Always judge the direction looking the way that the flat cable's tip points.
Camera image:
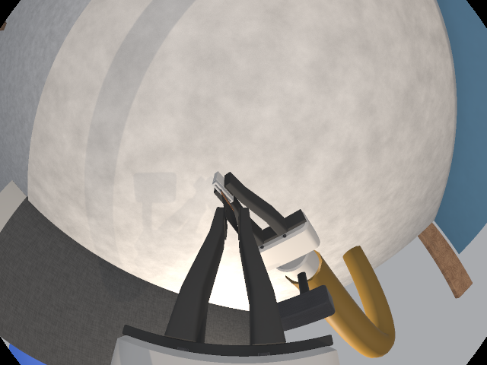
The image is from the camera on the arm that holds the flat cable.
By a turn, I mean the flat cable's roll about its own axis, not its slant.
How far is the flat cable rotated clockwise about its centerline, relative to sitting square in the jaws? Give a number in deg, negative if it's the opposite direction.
-29

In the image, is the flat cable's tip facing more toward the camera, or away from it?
Away
